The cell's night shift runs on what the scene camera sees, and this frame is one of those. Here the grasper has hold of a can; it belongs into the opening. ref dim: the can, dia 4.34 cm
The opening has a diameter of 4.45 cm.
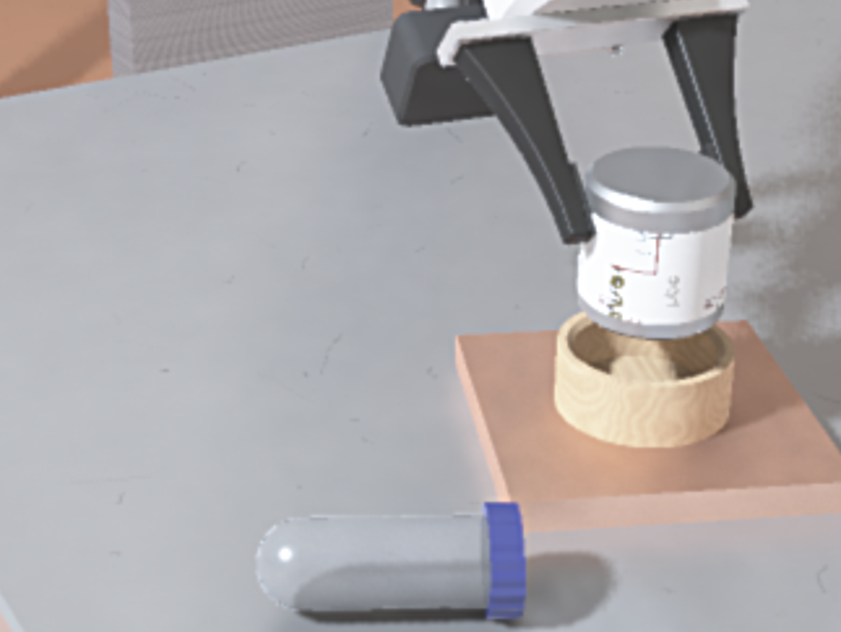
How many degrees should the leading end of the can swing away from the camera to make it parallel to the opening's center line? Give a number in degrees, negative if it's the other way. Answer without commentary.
-3
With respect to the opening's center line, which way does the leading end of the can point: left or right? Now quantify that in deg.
0°
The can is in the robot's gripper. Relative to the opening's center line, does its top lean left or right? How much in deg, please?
0°
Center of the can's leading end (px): (649, 307)
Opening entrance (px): (645, 343)
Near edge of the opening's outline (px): (642, 377)
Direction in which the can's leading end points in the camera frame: [0.01, 0.90, 0.44]
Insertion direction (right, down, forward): [0.01, 0.92, 0.39]
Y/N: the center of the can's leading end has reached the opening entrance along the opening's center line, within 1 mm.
No
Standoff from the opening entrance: 15 mm
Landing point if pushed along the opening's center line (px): (646, 350)
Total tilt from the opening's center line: 3°
